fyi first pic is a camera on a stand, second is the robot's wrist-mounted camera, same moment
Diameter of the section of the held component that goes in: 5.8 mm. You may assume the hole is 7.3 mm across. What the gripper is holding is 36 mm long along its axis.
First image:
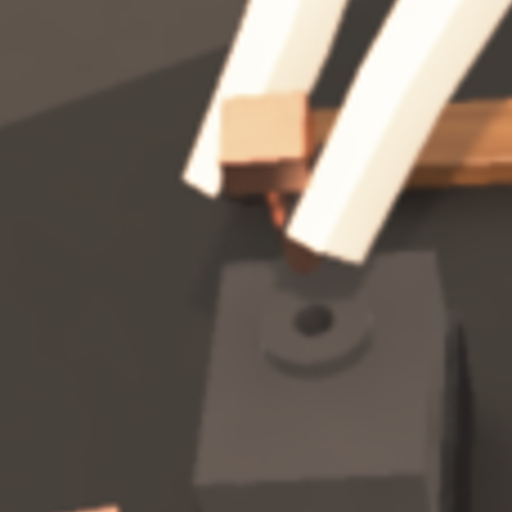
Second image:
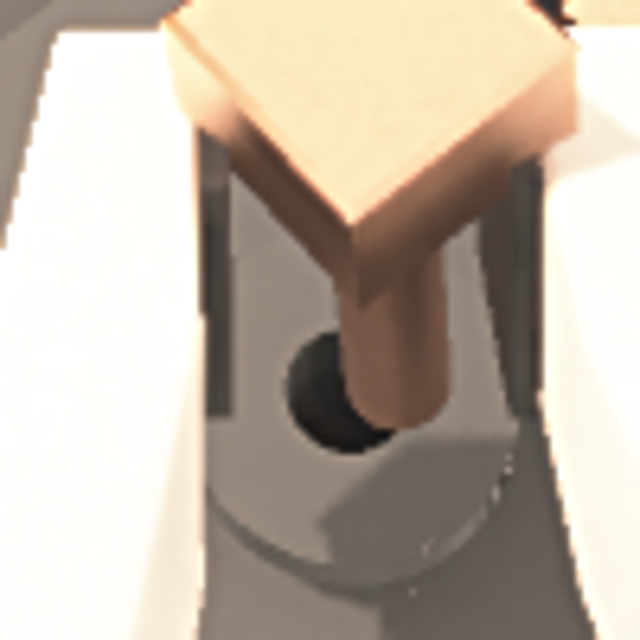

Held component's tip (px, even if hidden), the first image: [305, 262]
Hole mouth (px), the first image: [314, 320]
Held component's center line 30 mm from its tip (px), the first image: [269, 149]
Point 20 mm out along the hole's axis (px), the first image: [294, 237]
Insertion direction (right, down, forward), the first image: [0.08, 0.66, 0.75]
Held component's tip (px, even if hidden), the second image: [398, 383]
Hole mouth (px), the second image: [347, 390]
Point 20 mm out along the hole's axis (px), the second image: [359, 271]
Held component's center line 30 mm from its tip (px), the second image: [372, 98]
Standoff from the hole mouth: 11 mm
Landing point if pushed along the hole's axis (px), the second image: [390, 441]
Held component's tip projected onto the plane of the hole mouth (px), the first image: [315, 305]
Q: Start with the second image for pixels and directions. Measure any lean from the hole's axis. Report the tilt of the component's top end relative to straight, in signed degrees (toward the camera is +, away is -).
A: -7°
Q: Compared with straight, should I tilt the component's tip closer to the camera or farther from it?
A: Farther from the camera.
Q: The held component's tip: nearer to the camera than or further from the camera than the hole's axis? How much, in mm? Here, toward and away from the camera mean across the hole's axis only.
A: Nearer, 2 mm
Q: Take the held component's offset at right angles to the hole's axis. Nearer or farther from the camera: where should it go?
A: farther
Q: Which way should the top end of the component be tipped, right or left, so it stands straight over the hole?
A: It should be tipped right.
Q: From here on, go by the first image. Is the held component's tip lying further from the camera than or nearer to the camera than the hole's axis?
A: Further
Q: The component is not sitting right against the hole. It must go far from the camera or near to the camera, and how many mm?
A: Near to the camera, by 4 mm.
